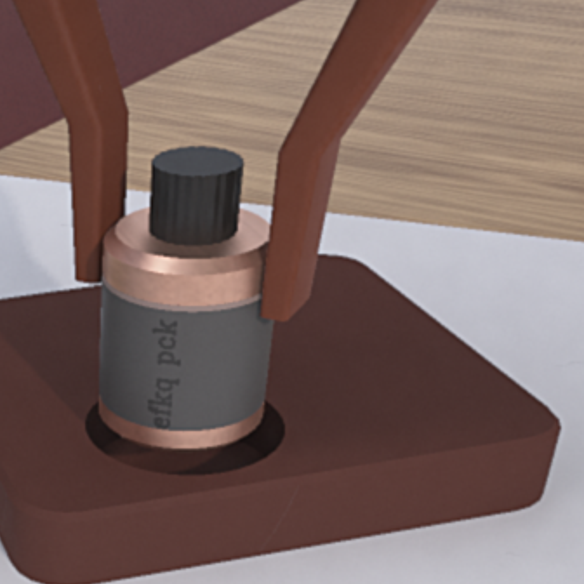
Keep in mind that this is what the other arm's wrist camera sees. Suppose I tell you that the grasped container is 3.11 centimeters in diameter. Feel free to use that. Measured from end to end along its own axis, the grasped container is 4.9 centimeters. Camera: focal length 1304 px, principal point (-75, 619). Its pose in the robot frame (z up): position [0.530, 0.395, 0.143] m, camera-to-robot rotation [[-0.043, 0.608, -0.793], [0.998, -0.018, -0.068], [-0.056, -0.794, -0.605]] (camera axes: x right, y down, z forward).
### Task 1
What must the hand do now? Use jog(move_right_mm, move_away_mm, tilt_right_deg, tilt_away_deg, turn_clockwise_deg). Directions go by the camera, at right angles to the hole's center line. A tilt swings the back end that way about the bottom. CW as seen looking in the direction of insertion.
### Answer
jog(1.0, 2.6, 0, 0, 0)

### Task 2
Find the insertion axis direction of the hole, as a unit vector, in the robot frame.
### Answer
[0.00, 0.00, -1.00]

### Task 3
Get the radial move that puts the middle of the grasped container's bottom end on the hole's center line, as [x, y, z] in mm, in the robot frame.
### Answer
[-2.4, 1.3, 0.0]

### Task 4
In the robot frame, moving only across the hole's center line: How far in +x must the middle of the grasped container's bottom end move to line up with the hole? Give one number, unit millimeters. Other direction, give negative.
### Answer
-2.4

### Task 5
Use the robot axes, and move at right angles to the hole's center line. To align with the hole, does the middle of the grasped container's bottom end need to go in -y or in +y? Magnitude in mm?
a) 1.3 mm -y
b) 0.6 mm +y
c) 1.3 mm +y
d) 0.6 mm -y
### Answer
c
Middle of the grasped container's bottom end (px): (179, 417)
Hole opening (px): (183, 424)
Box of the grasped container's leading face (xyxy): [109, 384, 250, 452]
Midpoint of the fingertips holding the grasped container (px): (189, 288)
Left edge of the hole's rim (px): (85, 420)
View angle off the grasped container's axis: 61 degrees
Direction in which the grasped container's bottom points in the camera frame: [0.05, 0.79, 0.61]
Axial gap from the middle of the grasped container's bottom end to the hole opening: 2.9 mm
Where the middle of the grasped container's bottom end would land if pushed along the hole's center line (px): (178, 430)
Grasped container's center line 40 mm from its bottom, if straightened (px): (193, 214)
